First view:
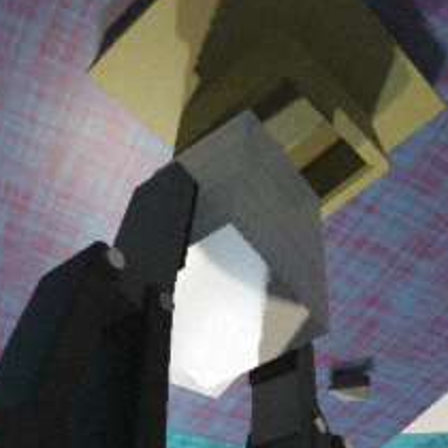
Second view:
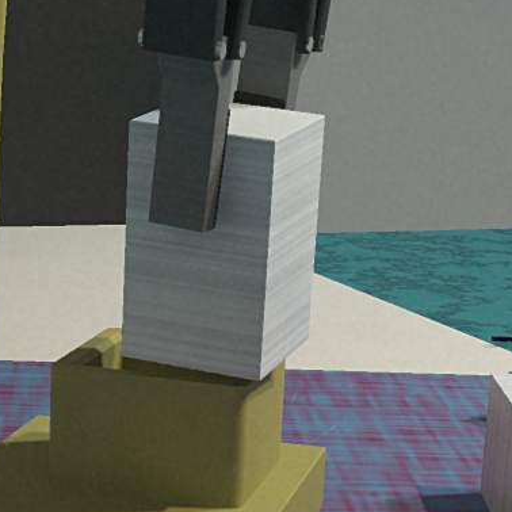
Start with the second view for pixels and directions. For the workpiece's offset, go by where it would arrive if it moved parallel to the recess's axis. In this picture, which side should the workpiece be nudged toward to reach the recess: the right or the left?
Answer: It should be nudged toward the left.

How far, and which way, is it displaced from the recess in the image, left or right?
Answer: 13.6 mm right

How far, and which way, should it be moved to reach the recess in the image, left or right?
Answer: 13.6 mm left

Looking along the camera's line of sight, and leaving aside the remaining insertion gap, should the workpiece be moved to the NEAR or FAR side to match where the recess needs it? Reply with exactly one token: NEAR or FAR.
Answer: FAR

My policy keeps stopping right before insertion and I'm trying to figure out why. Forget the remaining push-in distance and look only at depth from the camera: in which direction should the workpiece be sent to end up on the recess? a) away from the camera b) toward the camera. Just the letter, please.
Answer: a

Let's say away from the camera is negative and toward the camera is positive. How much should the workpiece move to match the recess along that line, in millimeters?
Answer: -11.8 mm

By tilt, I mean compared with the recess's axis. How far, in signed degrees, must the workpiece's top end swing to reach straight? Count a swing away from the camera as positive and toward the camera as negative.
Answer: +5.6°

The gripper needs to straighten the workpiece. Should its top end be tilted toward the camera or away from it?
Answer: away

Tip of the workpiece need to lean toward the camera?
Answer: Yes

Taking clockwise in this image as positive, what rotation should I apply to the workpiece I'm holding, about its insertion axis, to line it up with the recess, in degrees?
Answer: -7.0°

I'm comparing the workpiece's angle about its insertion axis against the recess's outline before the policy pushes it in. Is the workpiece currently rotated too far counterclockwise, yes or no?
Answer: No.
